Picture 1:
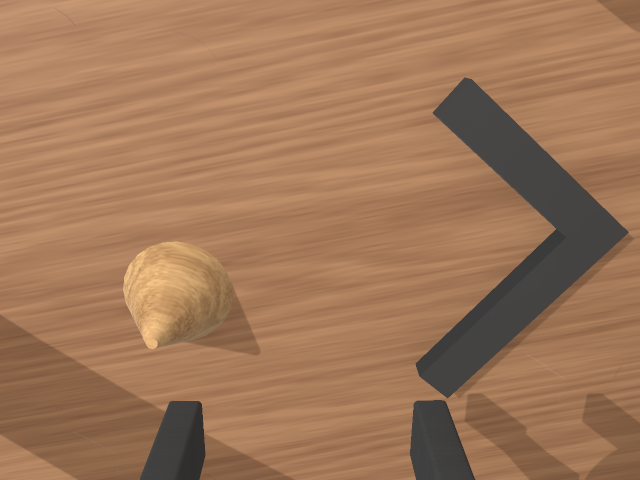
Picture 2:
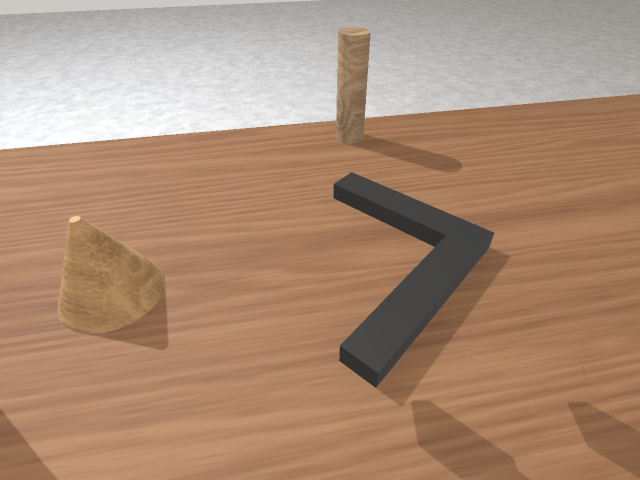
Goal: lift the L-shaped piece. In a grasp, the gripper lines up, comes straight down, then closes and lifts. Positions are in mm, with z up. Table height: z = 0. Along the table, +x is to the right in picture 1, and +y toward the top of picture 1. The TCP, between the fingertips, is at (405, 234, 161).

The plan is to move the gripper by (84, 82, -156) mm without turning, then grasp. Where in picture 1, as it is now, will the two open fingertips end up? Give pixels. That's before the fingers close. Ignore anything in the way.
(420, 79) and (536, 80)

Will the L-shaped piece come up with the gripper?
No
